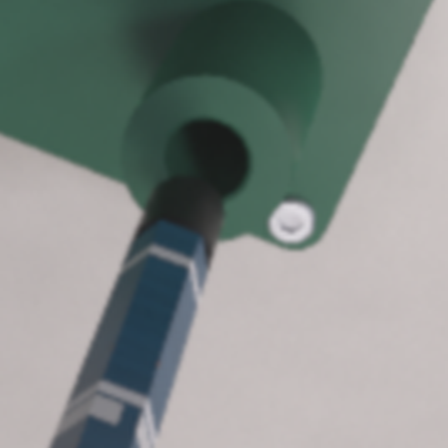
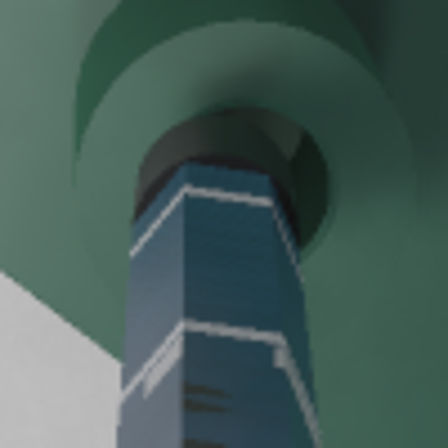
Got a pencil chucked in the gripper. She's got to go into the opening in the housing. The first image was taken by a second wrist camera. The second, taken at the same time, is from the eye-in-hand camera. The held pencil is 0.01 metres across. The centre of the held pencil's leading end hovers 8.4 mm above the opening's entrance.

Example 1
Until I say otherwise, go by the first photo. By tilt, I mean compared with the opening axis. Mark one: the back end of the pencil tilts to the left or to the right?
right

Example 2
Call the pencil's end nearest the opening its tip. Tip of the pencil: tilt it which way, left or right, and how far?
2° to the right

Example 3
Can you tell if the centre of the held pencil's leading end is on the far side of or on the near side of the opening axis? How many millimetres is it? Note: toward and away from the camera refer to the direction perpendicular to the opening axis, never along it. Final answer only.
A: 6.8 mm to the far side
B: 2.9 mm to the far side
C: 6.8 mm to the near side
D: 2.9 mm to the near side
B

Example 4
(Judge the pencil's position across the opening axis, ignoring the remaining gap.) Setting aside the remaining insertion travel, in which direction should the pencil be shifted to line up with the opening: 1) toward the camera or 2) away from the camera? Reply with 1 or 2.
1
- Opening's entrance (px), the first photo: (205, 162)
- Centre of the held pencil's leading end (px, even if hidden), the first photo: (186, 209)
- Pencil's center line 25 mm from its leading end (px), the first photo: (152, 304)
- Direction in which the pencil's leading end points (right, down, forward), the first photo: [0.23, -0.61, 0.76]
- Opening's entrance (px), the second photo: (246, 190)
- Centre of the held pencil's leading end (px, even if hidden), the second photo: (214, 189)
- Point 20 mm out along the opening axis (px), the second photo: (261, 255)
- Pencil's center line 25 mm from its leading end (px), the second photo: (216, 286)
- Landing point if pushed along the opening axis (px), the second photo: (210, 164)
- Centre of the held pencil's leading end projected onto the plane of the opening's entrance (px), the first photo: (198, 182)
